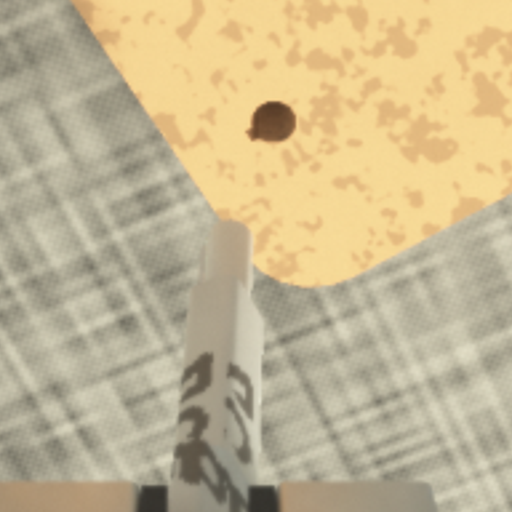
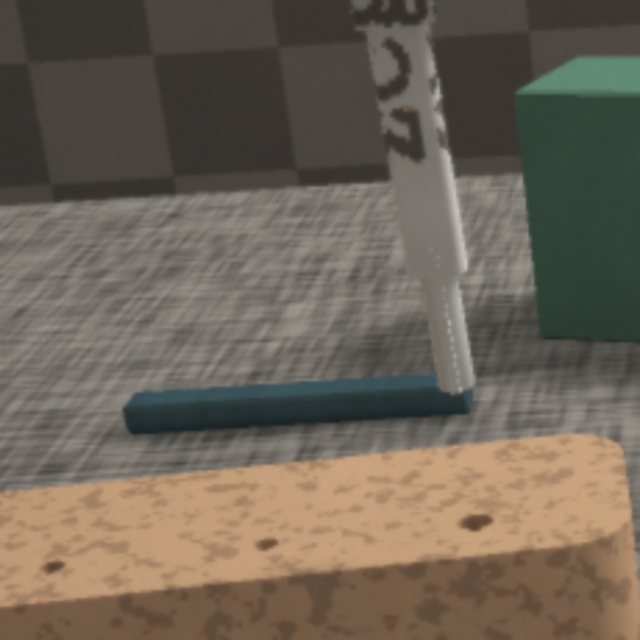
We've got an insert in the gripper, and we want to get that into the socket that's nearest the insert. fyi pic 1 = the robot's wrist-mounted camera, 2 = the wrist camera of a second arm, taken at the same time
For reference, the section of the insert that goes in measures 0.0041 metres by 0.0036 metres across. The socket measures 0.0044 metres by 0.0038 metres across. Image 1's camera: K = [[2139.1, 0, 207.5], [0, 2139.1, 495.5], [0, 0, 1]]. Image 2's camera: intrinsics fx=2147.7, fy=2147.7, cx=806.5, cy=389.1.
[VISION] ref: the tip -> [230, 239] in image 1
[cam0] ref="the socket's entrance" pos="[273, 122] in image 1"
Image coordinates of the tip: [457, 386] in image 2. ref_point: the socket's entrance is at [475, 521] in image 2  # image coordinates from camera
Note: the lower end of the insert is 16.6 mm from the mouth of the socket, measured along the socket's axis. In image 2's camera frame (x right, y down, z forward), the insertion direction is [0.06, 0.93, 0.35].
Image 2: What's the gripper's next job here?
Tilt the insert's rear end 2.2° right, pivoting on its tip. Twist it 3.4° counterclockwise, as seen from its rear end. Move the insert 4.3 mm to the far side. Then push it straight in.
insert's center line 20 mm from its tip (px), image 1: [222, 362]
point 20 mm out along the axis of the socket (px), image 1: [277, 231]
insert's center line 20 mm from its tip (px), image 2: [424, 192]
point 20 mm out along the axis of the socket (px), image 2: [452, 340]
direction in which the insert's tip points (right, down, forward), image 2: [0.10, 0.93, 0.36]
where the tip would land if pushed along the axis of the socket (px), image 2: [476, 538]
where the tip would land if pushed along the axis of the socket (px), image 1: [230, 148]
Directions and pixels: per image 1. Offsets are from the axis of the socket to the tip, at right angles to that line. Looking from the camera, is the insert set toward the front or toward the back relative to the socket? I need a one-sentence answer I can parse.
It is set toward the back.
